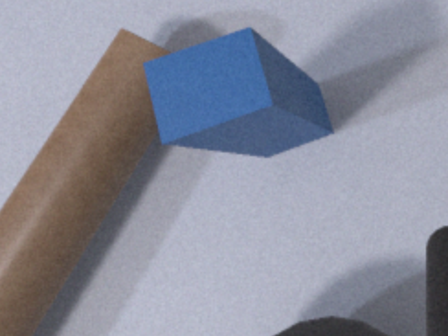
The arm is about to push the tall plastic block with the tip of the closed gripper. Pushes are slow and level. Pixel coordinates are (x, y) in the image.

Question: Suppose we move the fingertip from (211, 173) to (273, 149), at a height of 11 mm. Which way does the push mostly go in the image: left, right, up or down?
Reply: right

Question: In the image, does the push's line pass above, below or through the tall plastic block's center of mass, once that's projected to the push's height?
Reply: Below it

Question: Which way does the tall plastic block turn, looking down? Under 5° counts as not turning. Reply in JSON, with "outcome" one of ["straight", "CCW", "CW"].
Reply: {"outcome": "CCW"}
